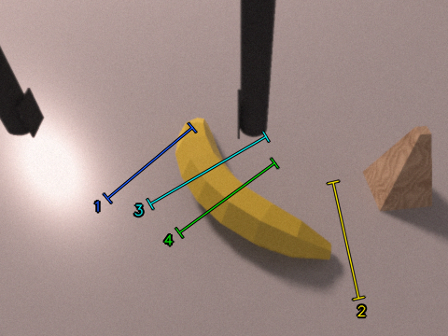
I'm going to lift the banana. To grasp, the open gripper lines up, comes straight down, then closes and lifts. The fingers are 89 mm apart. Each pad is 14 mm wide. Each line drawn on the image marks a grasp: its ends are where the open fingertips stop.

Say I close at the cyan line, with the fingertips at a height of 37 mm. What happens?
The fingers miss it, and close on air.
